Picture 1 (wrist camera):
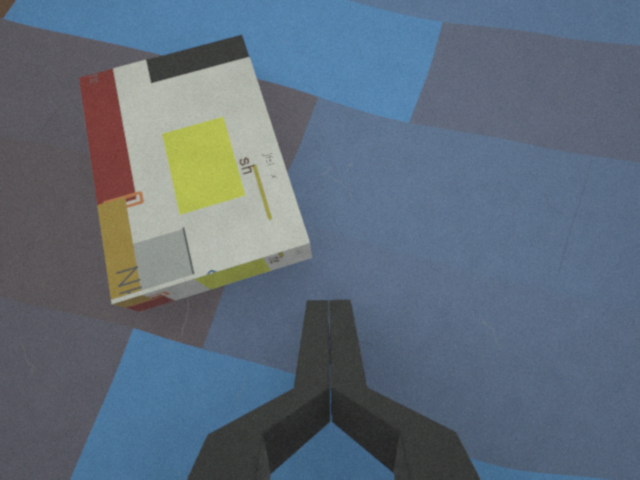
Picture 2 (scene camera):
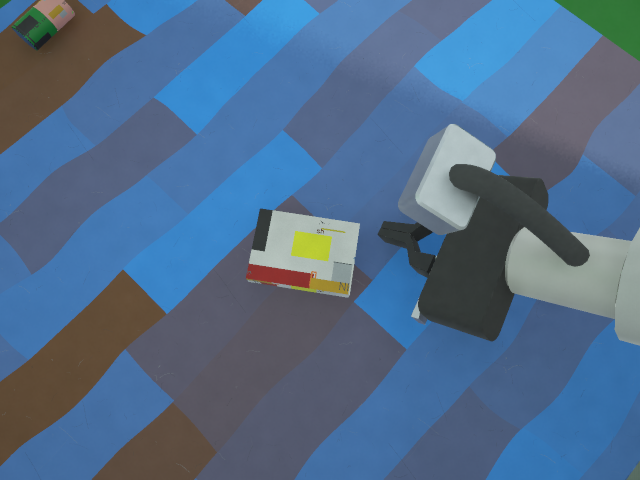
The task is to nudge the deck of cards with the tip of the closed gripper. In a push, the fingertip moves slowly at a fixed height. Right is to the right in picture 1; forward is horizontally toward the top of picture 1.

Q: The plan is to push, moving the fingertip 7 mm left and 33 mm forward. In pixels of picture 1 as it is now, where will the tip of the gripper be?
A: (307, 214)

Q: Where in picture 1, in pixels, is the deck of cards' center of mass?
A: (193, 165)

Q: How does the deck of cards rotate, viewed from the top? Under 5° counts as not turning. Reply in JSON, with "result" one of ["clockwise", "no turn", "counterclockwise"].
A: {"result": "counterclockwise"}
